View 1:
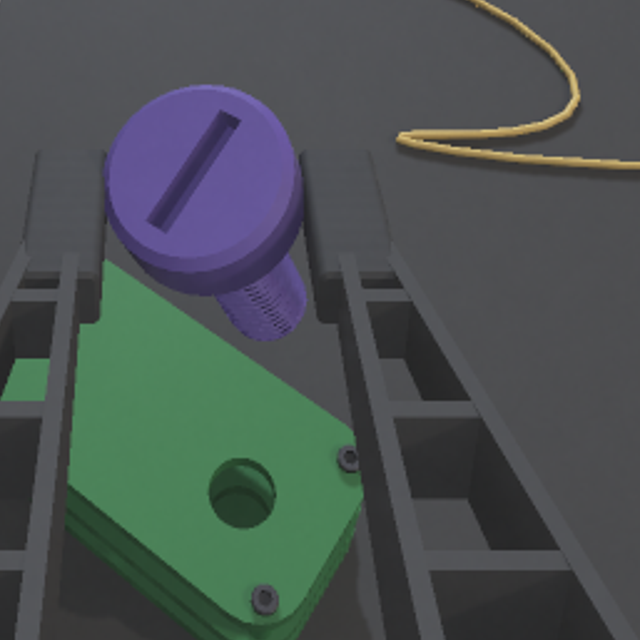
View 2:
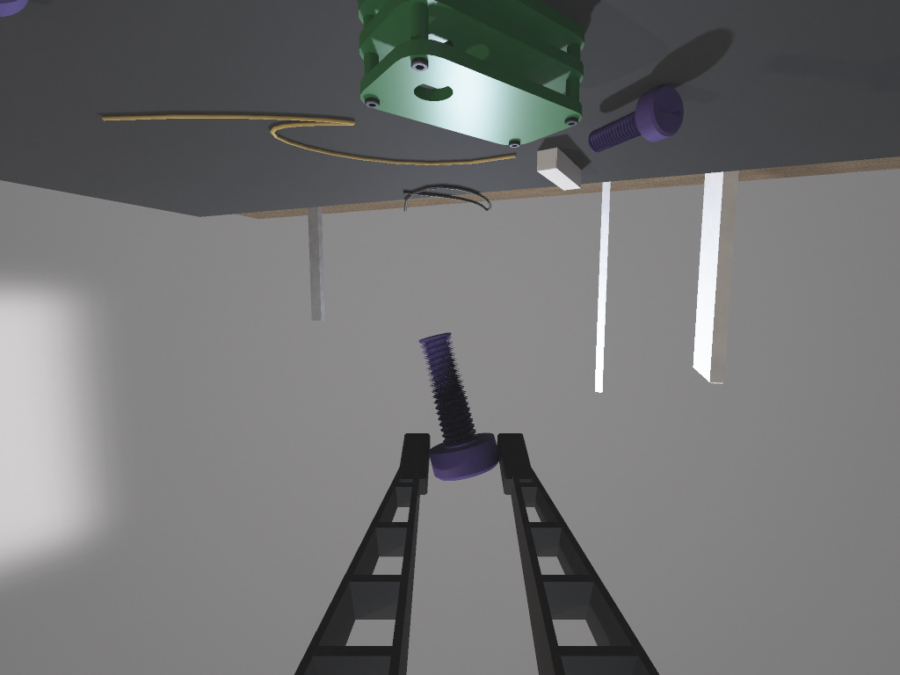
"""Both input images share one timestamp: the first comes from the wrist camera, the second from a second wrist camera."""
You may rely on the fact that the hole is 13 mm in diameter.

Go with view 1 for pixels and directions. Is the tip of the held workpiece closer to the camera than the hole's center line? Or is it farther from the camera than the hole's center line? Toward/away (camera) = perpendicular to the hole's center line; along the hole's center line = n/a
Closer
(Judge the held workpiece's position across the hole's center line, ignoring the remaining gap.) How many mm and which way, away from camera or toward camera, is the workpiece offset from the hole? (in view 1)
3.2 mm toward the camera.
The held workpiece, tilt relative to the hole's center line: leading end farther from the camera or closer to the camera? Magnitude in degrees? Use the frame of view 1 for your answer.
12 degrees farther
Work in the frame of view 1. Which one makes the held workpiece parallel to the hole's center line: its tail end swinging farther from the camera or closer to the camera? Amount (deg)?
12 degrees farther
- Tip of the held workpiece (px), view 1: (266, 301)
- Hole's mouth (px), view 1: (242, 492)
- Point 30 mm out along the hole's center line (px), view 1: (249, 426)
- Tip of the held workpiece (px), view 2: (434, 336)
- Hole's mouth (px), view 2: (433, 92)
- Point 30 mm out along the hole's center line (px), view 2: (433, 186)
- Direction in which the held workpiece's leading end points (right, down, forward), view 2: [-0.24, -0.97, 0.05]
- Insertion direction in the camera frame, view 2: [0.00, -0.99, -0.11]
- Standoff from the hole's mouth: 80.5 mm
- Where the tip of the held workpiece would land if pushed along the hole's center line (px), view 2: (433, 87)
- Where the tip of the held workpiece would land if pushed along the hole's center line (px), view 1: (241, 510)
